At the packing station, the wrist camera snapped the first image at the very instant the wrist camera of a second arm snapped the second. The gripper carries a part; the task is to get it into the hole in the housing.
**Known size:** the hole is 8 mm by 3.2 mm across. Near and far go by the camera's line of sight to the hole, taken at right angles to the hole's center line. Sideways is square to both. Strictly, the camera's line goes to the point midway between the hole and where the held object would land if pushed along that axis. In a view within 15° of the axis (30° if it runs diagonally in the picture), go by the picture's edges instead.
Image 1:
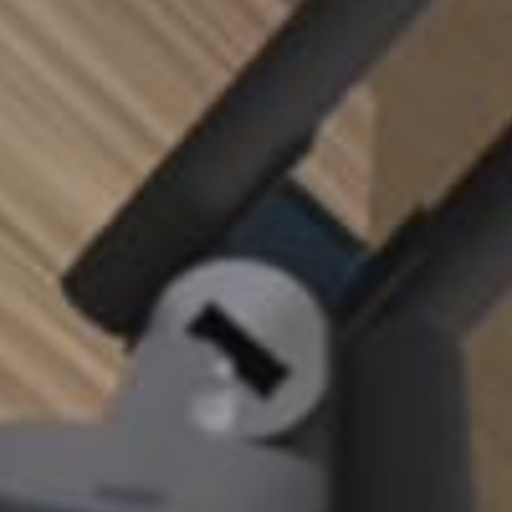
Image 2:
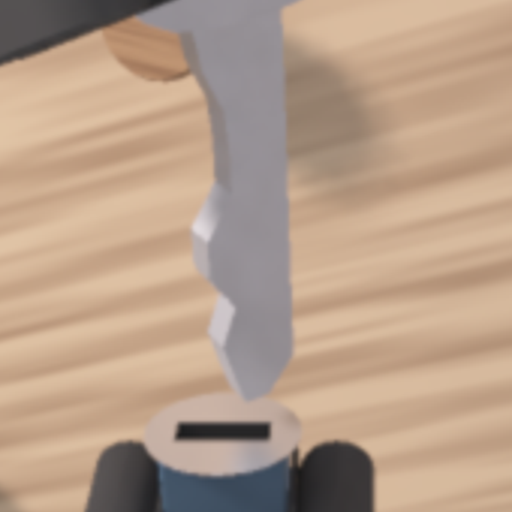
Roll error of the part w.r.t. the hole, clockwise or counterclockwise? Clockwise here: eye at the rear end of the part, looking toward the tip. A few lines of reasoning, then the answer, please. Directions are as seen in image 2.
Across its tip, its midline runs from x=238, y=395 to x=261, y=386
Matched to the hole, that would run from x=237, y=390 to x=263, y=390
So it's rolled about 34° counterclockwise
Final answer: counterclockwise

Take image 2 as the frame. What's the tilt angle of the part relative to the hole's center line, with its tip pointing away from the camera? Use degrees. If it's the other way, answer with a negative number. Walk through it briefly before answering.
Tip at x=250, y=390
30 mm back along its center line: x=227, y=37
If it were straight, that would be at x=229, y=18
The difference has a component of 15.2 px closer to the camera
At about 3.94 px/mm, that's 15.2 / 3.94 = 3.9 mm
Its rear end leans asin(3.9 / 30) = 7° that way, so its tip points farther from the camera
Final answer: 7

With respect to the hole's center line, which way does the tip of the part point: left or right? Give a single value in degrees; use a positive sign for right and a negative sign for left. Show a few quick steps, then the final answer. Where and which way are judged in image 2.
Tip at x=250, y=390
30 mm back along its center line: x=227, y=37
If it were straight, that would be at x=229, y=18
The difference has a component of 3.5 px left
At about 14.41 px/mm, that's 3.5 / 14.41 = 0.2 mm
Its rear end leans asin(0.2 / 30) = 0° that way
Final answer: 0

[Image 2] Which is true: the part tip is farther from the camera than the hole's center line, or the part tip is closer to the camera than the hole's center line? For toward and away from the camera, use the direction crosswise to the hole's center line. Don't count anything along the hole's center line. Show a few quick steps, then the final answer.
Image 2: tip at x=250, y=390, hole at x=223, y=432
Image 1: tip at x=192, y=357, hole at x=238, y=350
Let g be the gap along the axis, d the offset away from image 2's camera, and s the offset to the right in image 2
s ≈ 2.5 mm
In image 2 it looks 3.3 mm out along the axis: 0.86 g + 0.51 d - 0.01 s = 3.3
In image 1 it looks 1.8 mm out along the axis: 0.3 g + 0.94 d - 0.17 s = 1.8
Solving: g = 3.0 mm, d = 1.4 mm
Final answer: farther

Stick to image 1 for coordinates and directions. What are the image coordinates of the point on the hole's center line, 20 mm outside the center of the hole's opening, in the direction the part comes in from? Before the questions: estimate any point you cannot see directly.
x=197, y=437

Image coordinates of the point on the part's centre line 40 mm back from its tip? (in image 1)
x=141, y=492

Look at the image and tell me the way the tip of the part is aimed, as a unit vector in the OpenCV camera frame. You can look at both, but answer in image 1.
[0.02, -0.25, 0.97]

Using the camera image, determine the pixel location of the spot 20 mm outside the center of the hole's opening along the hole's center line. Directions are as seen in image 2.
x=207, y=204

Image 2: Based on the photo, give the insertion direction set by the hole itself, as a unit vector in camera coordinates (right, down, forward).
[0.00, 0.81, 0.58]

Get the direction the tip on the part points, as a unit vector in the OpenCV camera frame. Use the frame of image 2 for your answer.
[-0.01, 0.73, 0.68]

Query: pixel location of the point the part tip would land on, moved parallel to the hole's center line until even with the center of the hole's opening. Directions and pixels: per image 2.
x=251, y=422

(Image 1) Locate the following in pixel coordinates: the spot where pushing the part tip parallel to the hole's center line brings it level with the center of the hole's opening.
x=199, y=345
